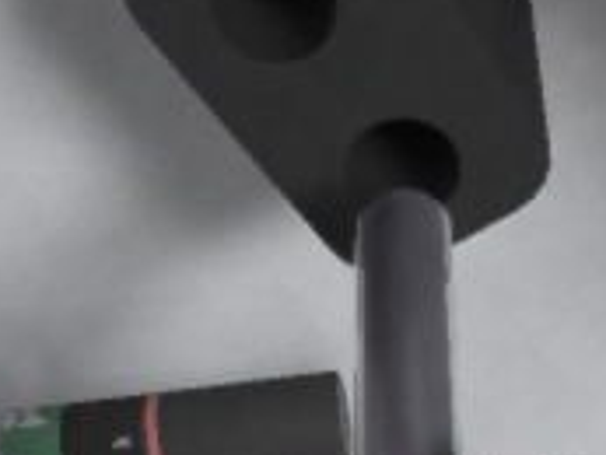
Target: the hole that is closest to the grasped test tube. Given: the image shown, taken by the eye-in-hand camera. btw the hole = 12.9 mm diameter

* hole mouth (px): [402, 170]
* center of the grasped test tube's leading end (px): [403, 225]
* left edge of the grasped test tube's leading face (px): [361, 226]
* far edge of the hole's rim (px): [403, 219]
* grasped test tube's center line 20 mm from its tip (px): [406, 346]
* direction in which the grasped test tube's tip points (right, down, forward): [-0.01, -0.73, 0.68]
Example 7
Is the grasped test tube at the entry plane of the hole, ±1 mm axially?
no
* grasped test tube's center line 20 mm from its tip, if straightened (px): [406, 346]
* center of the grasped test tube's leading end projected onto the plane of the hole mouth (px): [402, 166]
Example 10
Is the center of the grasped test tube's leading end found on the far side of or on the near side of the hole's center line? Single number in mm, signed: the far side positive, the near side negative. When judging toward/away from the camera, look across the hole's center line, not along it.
-0.4
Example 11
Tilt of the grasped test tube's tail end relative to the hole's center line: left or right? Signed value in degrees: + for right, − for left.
0
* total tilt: 0 degrees
